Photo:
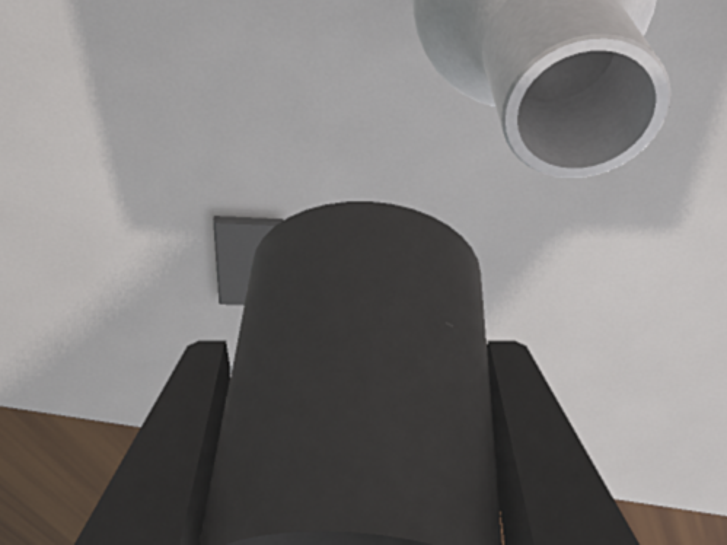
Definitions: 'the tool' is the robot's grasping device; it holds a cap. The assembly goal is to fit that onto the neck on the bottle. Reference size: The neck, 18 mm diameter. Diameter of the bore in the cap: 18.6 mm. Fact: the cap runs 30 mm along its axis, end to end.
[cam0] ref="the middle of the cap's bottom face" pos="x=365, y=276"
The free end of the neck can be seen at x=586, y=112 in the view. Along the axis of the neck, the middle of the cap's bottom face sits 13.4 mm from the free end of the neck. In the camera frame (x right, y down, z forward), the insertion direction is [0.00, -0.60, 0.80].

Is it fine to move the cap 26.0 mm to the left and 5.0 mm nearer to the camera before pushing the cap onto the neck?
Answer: No. That move goes the wrong way. Swing the cap's rear end 5° to the right and 8° nearer to the camera, pivoting on its leading end. Move the cap 26.0 mm to the right and 5.0 mm nearer to the camera. Then slide it straight on.
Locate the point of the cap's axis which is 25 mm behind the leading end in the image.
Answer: x=352, y=524
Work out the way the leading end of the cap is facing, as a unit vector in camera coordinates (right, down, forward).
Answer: [0.05, -0.72, 0.69]
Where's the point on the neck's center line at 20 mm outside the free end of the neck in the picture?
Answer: x=641, y=231
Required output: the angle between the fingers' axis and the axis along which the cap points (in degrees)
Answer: 8°
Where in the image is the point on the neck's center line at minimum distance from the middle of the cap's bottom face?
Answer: x=620, y=186
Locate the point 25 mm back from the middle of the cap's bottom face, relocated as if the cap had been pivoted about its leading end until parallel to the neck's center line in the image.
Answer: x=369, y=501
